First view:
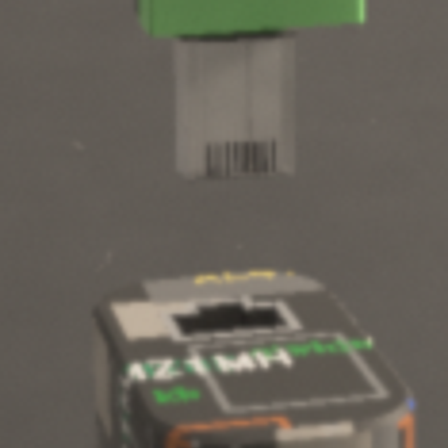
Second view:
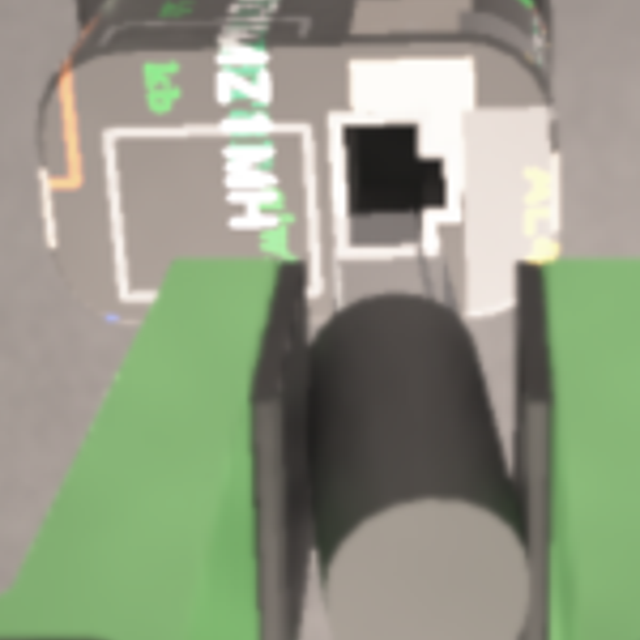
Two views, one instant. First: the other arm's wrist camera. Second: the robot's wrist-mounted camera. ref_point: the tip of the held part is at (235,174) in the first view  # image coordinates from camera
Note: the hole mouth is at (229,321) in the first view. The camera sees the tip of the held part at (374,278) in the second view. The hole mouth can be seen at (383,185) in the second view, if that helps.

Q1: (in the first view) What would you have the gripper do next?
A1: Swing the held part's rear end 8 degrees closer to the camera, pivoting on its leading end. Shift the held part 1.0 mm left. Then guide it straight in.

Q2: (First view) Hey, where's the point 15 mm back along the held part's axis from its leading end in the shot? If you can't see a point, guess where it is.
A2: (233,35)

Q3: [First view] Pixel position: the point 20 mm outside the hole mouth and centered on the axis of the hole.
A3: (225,145)

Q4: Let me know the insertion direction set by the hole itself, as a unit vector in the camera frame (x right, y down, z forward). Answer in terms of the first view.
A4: [0.05, 0.96, 0.28]

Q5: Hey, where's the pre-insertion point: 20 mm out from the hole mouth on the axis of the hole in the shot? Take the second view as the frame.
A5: (371,285)

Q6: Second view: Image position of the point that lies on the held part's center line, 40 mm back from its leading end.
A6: (427,595)

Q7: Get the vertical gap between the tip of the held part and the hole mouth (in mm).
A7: 16.7 mm

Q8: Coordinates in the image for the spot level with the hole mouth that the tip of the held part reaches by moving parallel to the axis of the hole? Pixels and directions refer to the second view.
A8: (384,195)

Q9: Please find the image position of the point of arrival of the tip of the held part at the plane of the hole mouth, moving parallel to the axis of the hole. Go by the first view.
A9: (238,320)
